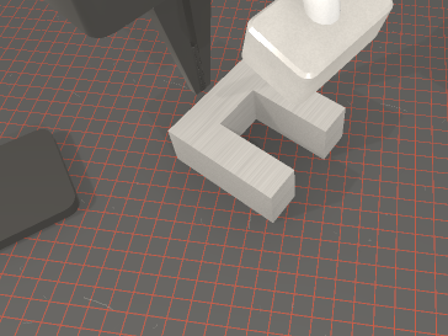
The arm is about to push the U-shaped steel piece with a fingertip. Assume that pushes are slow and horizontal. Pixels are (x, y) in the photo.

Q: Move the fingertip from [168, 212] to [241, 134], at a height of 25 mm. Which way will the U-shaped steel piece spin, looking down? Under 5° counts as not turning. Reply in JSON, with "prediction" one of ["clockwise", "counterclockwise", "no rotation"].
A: {"prediction": "no rotation"}
